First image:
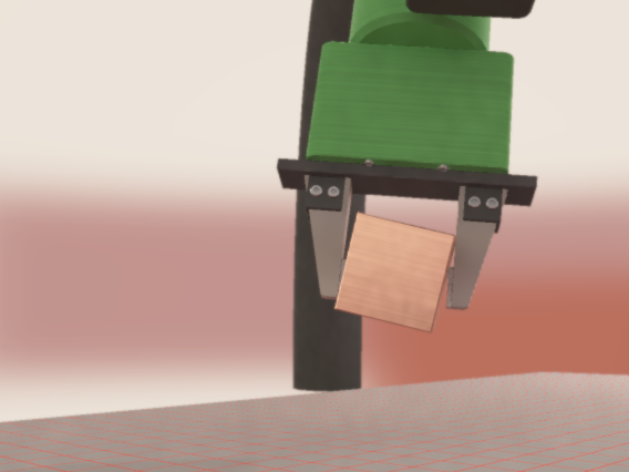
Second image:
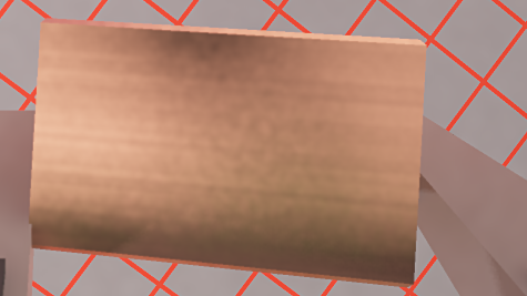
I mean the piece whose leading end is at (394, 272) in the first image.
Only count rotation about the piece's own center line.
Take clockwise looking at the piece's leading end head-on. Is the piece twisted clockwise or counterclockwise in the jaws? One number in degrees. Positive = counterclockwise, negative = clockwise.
-9
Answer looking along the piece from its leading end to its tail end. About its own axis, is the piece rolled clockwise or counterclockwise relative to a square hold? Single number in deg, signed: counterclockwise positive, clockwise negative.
-9
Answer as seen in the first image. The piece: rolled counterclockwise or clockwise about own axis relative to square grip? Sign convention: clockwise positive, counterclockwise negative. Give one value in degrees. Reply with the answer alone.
9
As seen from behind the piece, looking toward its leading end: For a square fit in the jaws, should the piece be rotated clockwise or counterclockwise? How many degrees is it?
9° clockwise
